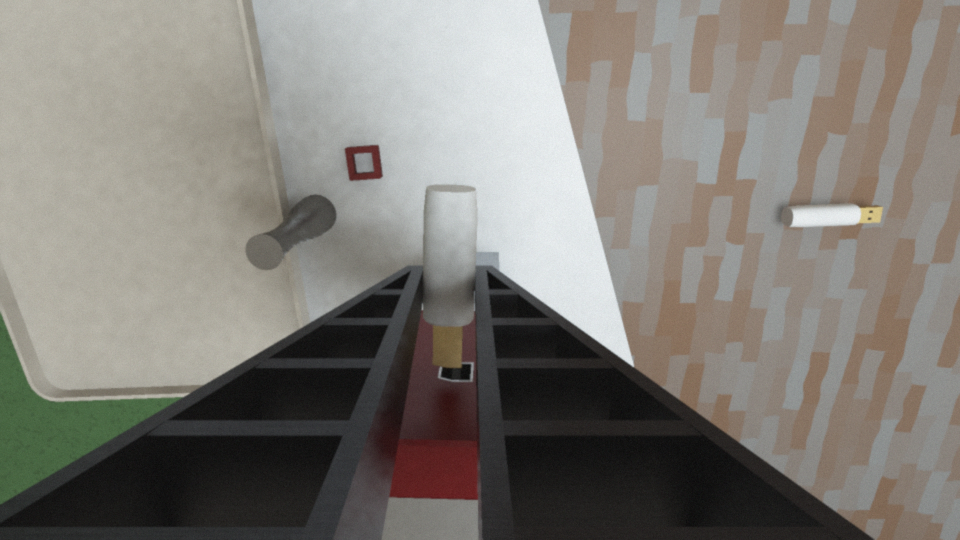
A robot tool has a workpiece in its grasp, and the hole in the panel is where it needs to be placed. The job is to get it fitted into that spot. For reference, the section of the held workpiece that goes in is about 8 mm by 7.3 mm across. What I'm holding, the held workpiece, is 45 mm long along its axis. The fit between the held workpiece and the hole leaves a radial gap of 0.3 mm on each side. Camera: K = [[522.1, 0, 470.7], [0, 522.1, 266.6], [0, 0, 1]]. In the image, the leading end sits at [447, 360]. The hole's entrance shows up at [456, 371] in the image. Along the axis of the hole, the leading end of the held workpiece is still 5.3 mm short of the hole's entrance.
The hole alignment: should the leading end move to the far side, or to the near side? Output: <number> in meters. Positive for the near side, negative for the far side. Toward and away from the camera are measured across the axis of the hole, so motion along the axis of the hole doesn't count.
-0.0031
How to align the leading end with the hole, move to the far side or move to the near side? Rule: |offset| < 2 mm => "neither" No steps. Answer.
far side
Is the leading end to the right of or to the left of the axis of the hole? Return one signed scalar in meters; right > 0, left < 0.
-0.0022
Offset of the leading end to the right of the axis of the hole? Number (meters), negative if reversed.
-0.0022
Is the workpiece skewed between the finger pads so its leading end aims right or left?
left
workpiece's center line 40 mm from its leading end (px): [450, 209]
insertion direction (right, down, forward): [0.00, 0.94, 0.33]
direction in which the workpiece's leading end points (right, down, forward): [-0.03, 0.94, 0.33]
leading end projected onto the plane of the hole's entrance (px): [447, 377]
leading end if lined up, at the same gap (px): [455, 354]
